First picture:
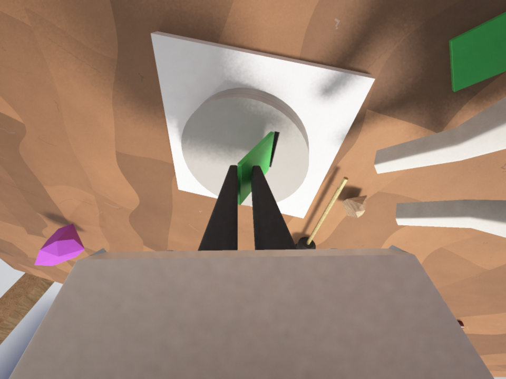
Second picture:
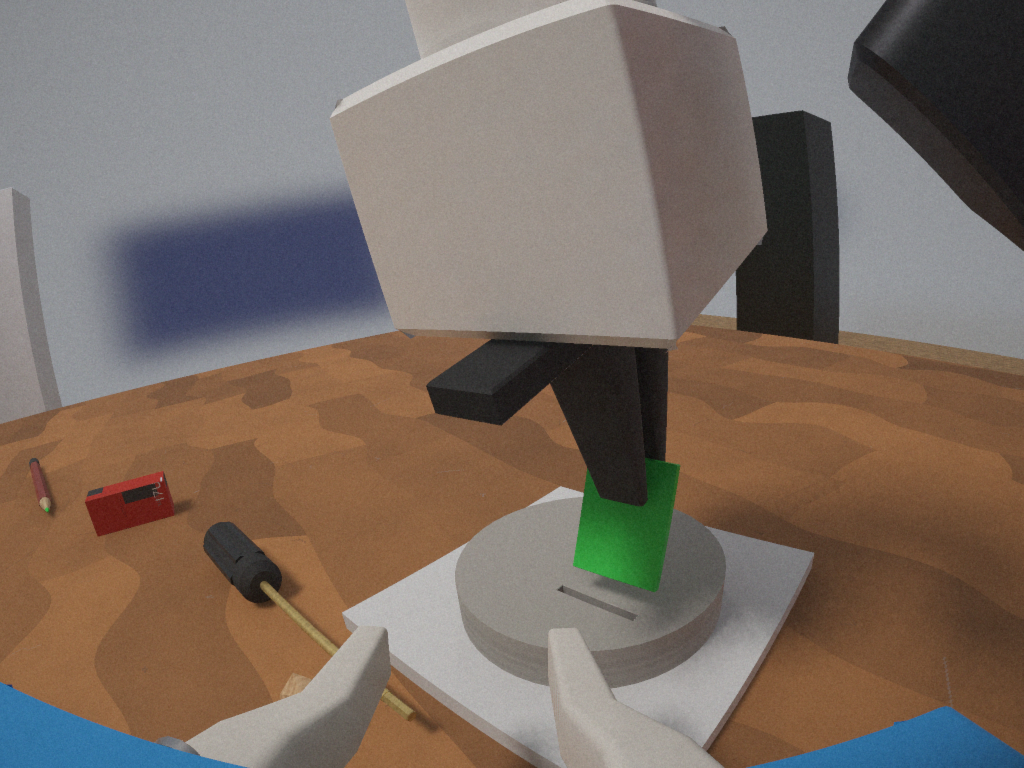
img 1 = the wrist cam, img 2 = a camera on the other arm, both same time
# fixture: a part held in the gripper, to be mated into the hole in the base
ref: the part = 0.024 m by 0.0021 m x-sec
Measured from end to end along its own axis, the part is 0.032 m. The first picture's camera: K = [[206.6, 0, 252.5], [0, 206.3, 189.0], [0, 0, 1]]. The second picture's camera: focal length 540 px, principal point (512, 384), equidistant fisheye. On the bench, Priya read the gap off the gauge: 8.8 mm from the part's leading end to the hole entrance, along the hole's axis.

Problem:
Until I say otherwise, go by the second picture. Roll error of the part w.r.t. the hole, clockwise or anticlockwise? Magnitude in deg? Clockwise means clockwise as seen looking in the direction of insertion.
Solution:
anticlockwise, 3.8 degrees
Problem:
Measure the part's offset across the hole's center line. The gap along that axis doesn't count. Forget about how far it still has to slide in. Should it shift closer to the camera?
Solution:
No
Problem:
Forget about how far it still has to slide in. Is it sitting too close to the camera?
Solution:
Yes
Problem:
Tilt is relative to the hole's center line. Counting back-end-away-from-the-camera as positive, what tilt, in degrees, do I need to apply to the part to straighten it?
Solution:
-15.2 degrees
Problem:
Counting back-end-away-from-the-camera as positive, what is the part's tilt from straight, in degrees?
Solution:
15.2 degrees
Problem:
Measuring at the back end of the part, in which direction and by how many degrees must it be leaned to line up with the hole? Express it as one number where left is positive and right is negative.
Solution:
+9.7°
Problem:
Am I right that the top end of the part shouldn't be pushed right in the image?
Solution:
Yes
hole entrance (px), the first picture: (272, 150)
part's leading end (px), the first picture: (269, 151)
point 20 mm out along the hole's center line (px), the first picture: (268, 172)
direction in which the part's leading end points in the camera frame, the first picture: [0.48, -0.59, 0.65]
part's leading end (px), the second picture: (614, 578)
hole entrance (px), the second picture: (596, 602)
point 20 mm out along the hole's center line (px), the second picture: (594, 539)
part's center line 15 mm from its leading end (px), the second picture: (623, 522)
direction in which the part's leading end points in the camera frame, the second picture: [-0.12, 0.99, 0.03]
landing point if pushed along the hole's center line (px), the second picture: (614, 604)
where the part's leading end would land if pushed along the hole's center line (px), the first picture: (271, 143)
